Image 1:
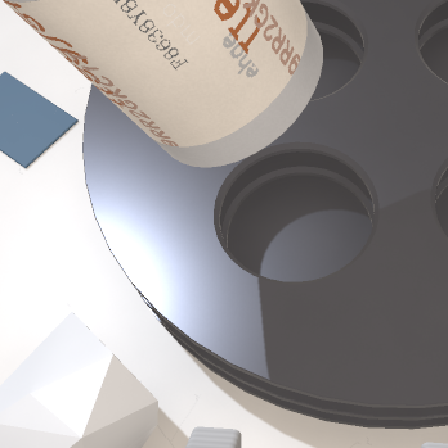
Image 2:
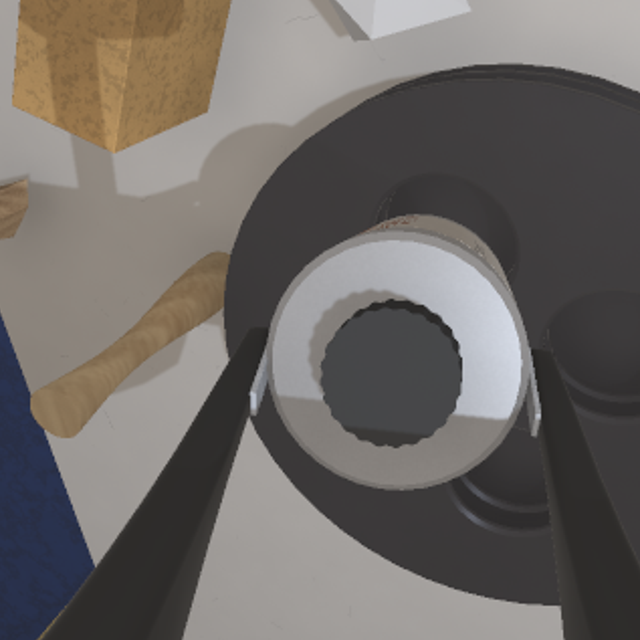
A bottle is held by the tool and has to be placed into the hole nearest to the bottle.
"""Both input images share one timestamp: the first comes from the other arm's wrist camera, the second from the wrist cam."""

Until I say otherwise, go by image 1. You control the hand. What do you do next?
Swing the bottle's rear end 22° right and 5° towards the camera, pivoting on its leading end. Move the bottle 12.4 mm right and 6.1 mm towards the camera. Then guide it straight in.
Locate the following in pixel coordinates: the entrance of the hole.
x=296, y=209
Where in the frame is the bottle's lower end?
x=239, y=88
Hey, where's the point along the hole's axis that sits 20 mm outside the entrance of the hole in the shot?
x=292, y=182
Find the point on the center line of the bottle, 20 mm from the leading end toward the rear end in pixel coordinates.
x=204, y=46
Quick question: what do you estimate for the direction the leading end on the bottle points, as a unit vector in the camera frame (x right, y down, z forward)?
[0.40, 0.38, 0.84]
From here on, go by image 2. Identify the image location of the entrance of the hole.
x=441, y=248
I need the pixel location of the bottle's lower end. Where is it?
x=419, y=303
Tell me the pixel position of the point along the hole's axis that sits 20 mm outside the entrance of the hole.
x=429, y=267
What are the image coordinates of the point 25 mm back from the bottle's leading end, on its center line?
x=414, y=316
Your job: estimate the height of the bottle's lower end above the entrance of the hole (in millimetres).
68.7
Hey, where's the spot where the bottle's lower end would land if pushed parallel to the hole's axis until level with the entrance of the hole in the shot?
x=464, y=230
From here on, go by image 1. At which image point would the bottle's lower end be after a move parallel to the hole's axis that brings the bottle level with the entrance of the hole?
x=264, y=202
